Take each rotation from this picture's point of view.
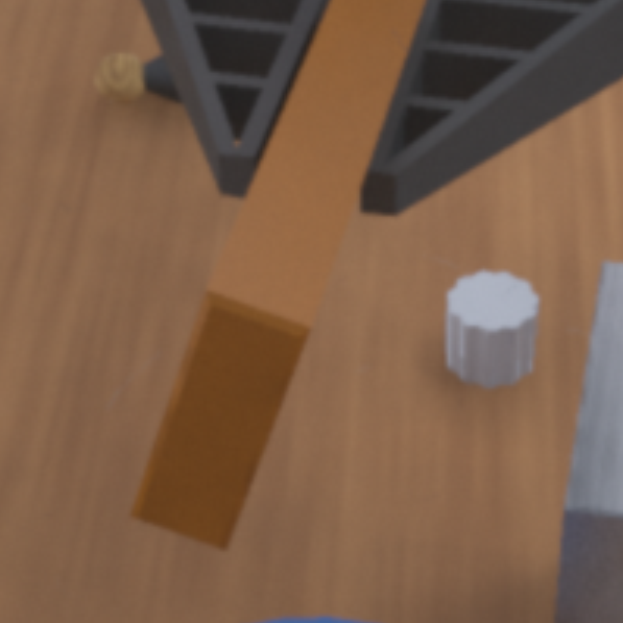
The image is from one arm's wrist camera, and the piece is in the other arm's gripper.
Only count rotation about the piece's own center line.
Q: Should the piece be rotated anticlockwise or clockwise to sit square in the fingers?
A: anticlockwise

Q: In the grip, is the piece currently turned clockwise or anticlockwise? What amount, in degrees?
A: clockwise, 16.9°
